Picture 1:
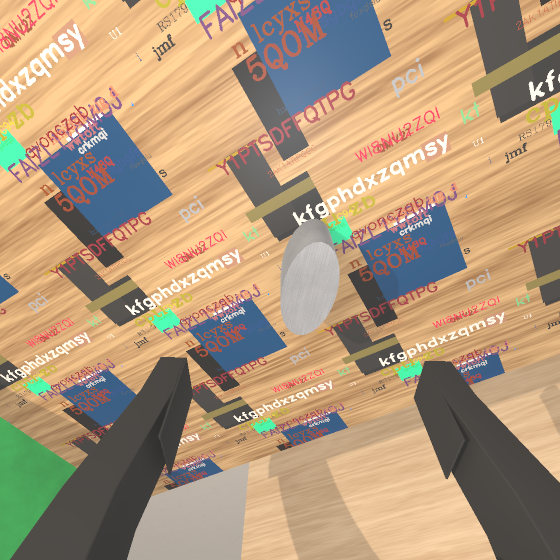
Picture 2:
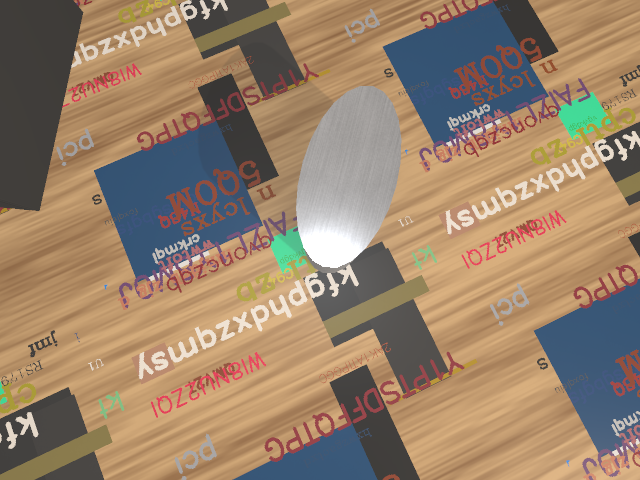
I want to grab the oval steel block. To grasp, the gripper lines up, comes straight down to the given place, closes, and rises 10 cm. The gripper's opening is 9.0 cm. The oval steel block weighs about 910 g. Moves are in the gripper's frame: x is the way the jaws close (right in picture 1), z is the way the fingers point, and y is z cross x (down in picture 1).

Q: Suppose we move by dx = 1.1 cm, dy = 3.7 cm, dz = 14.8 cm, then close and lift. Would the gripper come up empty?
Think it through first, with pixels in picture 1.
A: Open fingertips: [251, 273] and [362, 274]
Their height above the table: 1.7 cm
Way in: clear.
The fingers overlap it by 2.7 cm from their tips.
Width at the pads: 4.2 cm
Once gripped, the pads press on it head-on.
Weight: about 910 g
Center of mass: [307, 277], 0.0 cm horizontally from the middle of where it's gripped
The pads can hold that.
Answer: No.
